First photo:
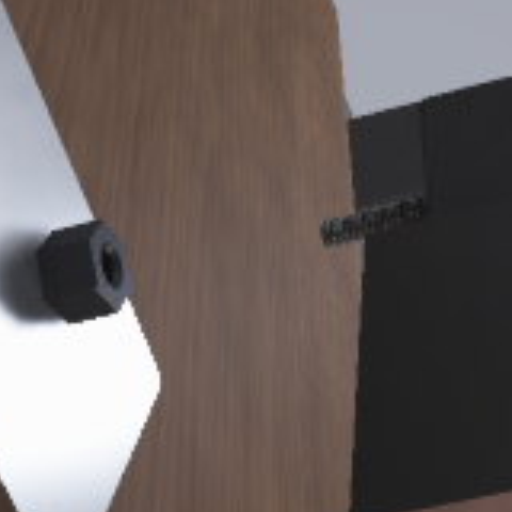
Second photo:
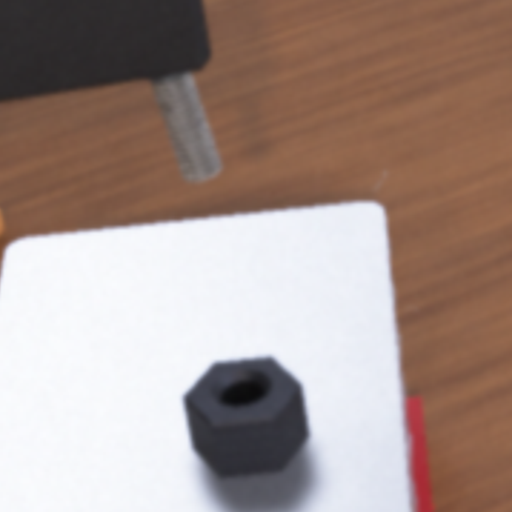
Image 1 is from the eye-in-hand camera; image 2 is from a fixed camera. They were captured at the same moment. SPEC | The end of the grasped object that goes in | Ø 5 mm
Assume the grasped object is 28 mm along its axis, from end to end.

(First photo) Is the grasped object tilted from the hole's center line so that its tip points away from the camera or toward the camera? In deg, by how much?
away, 9 degrees
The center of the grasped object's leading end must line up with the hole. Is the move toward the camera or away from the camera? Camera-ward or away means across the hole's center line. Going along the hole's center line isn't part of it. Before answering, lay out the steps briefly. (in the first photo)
The first photo: tip at (325, 235), hole at (111, 265)
The second photo: tip at (202, 172), hole at (241, 387)
Let g be the gap along the axis, d the offset away from the first photo's camera, and s the offset downward in the first photo
s ≈ 3.6 mm
In the first photo it looks 33.5 mm out along the axis: 0.92 g + 0.39 d = 33.5
In the second photo it looks -0.1 mm across the axis (right is positive): 0.88 d - 0.48 s = -0.1
Solving: g = 35.6 mm, d = 1.8 mm
Answer: toward
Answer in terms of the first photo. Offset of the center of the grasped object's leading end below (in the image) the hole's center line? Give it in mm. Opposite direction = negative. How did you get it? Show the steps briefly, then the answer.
Tip at (325, 235), hole at (111, 265)
Gap along the axis ≈ 35.7 mm
Pushed straight in, it lands at (121, 285)
Its miss has a component of 21.5 px down in the image
Scale that way ≈ 6.04 px/mm
Offset = 21.5 / 6.04 = 3.6 mm
Answer: 3.6
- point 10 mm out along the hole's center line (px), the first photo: (168, 251)
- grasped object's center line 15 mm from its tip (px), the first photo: (412, 213)
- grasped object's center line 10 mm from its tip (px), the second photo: (177, 99)
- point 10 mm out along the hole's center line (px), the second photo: (230, 326)
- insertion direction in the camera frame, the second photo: [0.08, 0.81, 0.58]
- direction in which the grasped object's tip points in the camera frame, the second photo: [0.22, 0.82, 0.52]
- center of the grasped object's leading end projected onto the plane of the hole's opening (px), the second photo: (243, 406)
